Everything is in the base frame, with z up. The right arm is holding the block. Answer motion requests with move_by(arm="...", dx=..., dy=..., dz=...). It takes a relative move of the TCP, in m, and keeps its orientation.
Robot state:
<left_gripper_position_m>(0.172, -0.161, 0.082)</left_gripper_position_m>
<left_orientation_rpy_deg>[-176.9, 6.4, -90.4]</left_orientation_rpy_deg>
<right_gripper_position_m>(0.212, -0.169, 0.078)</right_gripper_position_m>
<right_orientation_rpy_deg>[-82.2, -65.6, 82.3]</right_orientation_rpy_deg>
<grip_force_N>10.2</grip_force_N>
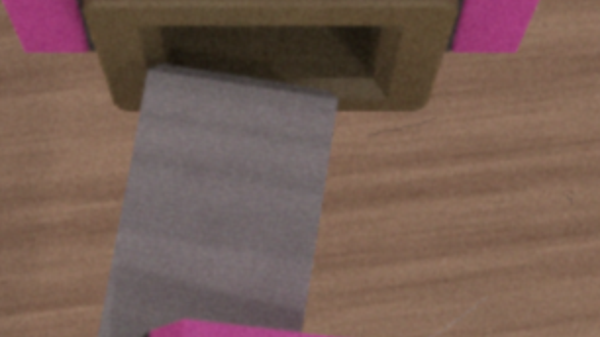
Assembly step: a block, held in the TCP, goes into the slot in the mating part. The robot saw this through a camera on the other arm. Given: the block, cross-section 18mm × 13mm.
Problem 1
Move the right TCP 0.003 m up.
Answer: move_by(arm="right", dx=0.000, dy=0.000, dz=0.003)
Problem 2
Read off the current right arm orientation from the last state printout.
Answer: [-82.2, -65.6, 82.3]
